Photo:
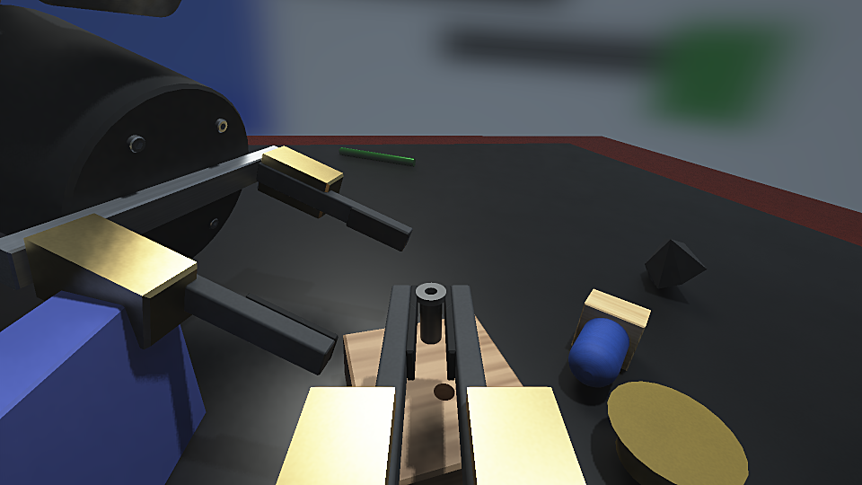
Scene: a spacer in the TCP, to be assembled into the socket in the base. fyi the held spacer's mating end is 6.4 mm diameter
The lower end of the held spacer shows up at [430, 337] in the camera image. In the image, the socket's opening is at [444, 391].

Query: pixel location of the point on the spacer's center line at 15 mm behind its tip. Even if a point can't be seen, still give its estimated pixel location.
[430, 296]
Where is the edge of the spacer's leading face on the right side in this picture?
[441, 337]
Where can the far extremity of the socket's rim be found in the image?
[444, 383]
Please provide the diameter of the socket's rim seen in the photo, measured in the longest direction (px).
21 px
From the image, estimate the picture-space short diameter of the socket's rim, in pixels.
17 px
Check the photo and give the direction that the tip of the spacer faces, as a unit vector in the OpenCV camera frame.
[0.00, 0.89, 0.46]
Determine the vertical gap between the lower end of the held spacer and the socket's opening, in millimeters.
18.0 mm
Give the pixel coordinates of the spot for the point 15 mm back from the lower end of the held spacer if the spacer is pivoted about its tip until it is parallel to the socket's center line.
[434, 296]
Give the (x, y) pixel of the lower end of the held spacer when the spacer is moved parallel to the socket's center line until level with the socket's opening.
[426, 380]
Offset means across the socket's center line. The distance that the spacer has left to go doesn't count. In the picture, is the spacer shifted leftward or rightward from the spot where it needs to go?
It's shifted leftward.
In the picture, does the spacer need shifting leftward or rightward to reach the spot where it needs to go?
It needs shifting rightward.
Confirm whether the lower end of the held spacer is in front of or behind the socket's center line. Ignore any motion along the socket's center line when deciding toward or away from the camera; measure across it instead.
behind
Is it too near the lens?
No
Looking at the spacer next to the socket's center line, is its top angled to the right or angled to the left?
left
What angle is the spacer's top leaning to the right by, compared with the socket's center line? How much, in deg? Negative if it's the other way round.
-4
